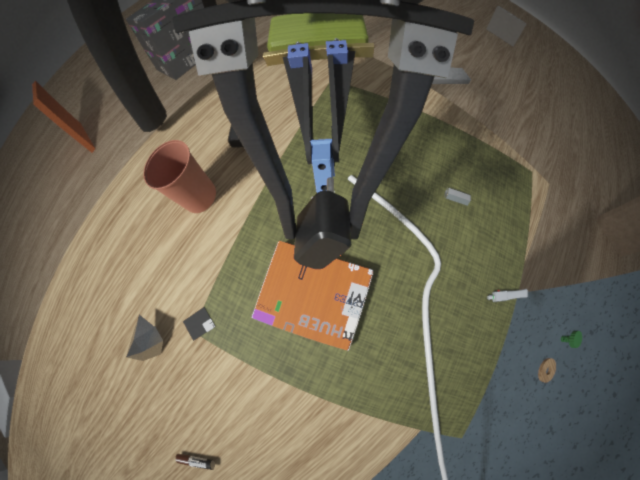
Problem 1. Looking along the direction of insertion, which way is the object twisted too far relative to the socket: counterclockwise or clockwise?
clockwise

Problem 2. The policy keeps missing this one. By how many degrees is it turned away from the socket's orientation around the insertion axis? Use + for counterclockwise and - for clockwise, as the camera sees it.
-37°

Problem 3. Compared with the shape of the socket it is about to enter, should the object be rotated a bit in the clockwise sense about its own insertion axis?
No

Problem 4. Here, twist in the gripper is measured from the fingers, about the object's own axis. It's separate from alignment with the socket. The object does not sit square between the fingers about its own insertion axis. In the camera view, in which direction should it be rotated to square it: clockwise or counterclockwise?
Counterclockwise

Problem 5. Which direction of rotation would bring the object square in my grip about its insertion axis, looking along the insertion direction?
Counterclockwise

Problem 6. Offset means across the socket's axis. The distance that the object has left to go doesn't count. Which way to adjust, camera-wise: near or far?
Far.
